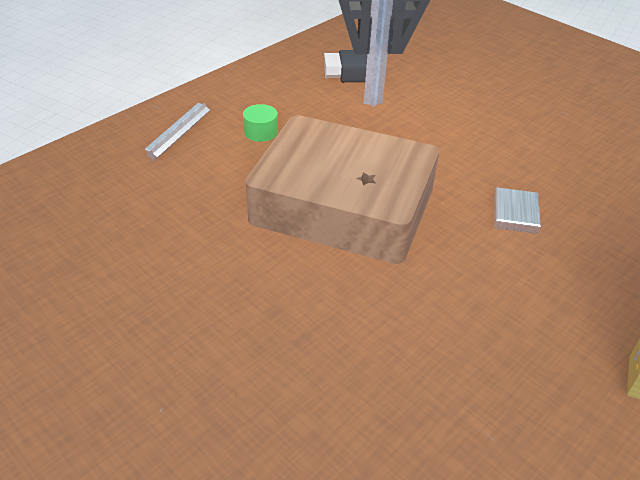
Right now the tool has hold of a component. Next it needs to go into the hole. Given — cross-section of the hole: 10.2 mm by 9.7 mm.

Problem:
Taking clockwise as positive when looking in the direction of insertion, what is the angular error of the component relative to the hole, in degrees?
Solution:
-23.4°
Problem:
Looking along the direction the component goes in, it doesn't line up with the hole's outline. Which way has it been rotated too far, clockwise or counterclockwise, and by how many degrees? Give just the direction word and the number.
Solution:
counterclockwise 23.4
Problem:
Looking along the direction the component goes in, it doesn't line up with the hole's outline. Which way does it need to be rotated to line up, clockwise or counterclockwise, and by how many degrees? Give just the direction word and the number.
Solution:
clockwise 23.4
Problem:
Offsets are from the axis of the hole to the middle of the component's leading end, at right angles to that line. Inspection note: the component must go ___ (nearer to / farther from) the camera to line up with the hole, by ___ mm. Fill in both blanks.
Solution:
Nearer to, 2.8 mm
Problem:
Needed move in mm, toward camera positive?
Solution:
2.8 mm
